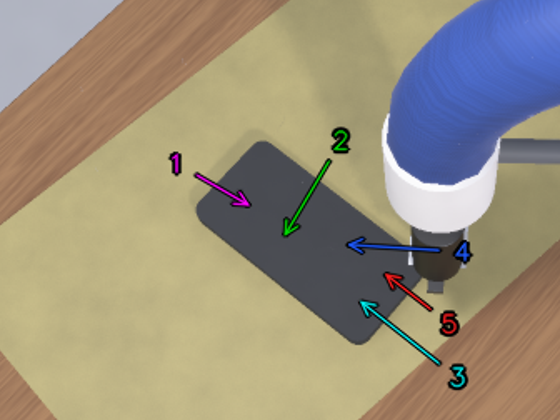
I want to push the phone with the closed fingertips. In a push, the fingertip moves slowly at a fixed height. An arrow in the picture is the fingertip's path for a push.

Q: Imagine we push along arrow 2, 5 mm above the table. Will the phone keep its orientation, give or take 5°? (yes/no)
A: no
